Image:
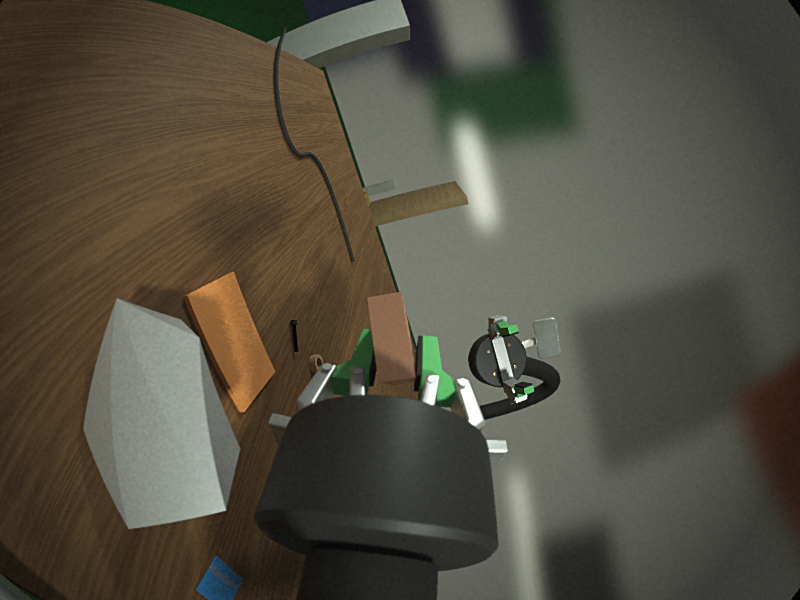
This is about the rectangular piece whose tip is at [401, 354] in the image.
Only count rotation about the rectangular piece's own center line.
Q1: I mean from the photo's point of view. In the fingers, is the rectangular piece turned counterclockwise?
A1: Yes
